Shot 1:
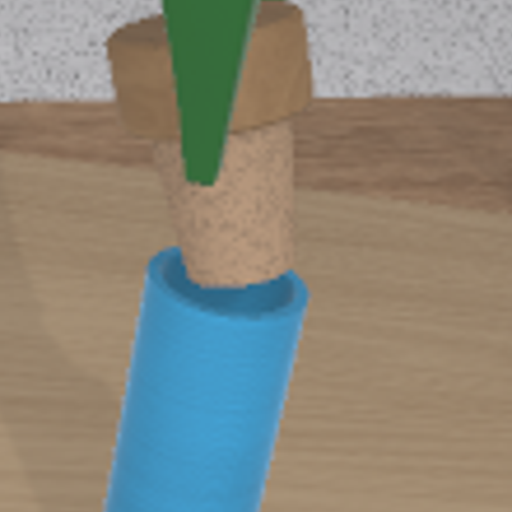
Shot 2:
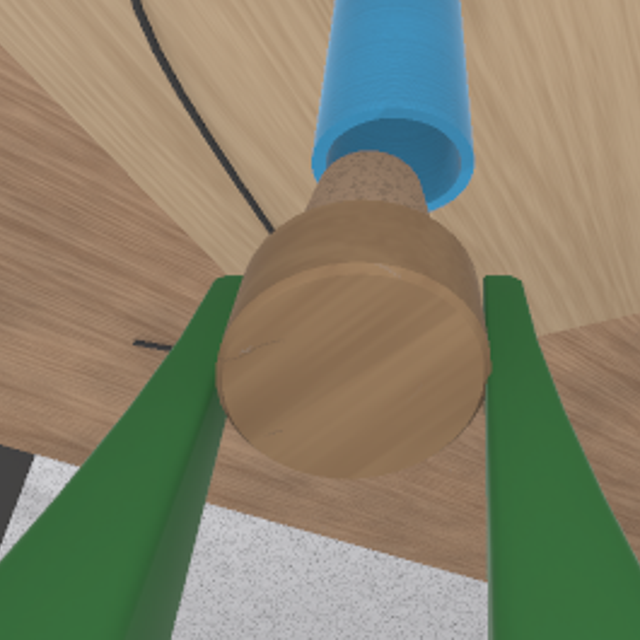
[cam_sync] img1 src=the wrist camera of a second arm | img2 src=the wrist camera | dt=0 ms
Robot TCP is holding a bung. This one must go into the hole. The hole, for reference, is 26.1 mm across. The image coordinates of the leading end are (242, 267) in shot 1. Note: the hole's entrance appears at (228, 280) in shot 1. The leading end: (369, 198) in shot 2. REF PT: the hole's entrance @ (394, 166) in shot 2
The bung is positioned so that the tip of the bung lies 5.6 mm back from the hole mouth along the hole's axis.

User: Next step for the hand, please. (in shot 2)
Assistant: Tilt the bung's tail end 20° farther from the camera, pivoting on its leading end. Shift the bung 4.4 mm right and 3.0 mm closer to the camera. Then push it straight in.
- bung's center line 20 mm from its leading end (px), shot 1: (226, 164)
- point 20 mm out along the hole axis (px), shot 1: (248, 184)
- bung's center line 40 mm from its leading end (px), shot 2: (358, 348)
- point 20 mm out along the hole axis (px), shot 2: (391, 253)
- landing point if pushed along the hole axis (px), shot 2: (370, 176)
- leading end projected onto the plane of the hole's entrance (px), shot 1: (236, 293)
